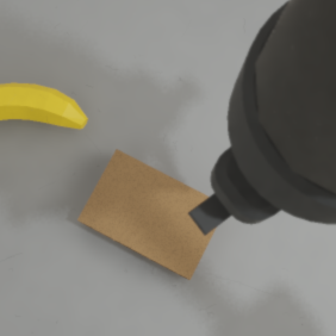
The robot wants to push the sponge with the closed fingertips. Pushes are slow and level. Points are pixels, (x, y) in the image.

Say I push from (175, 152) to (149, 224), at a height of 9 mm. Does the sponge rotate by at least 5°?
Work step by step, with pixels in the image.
In the image, it goes mostly down.
The center of mass is at (152, 214).
The push's line passes through the center of mass.
Pushing down, through the center of mass, slides it with almost no turn.
Answer: No.
